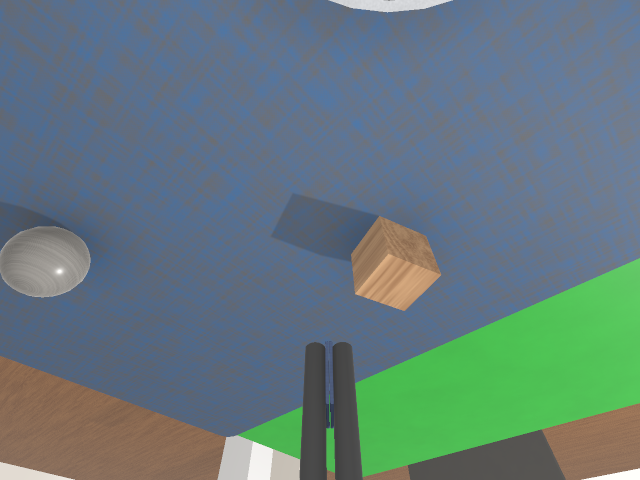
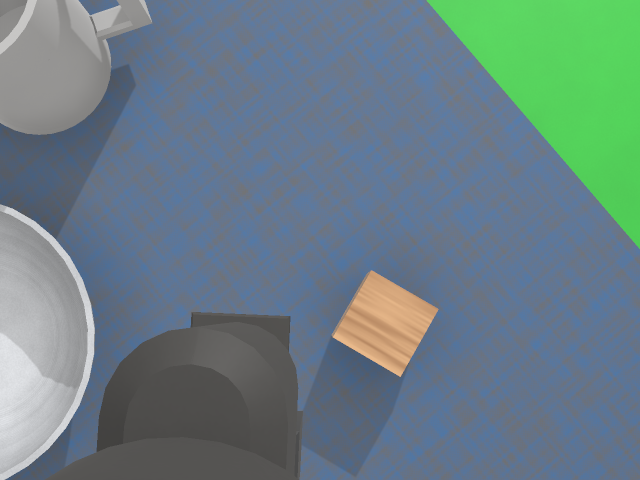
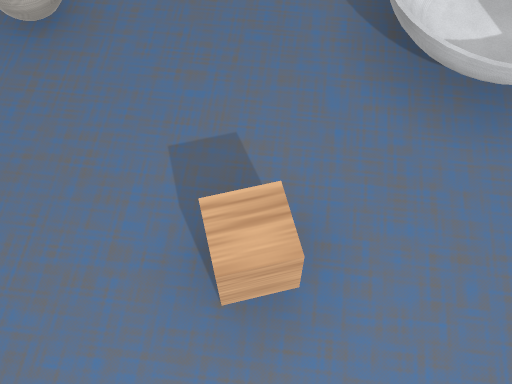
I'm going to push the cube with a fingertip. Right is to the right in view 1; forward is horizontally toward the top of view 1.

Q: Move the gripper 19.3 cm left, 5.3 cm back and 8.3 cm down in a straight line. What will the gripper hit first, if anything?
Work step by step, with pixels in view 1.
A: Path of the gripper's tip: (328, 355) to (14, 279)
Height above the table: 11.1 cm to 2.8 cm
After 18.0 cm, a finger hits the ball at (31, 285).
Answer: The ball
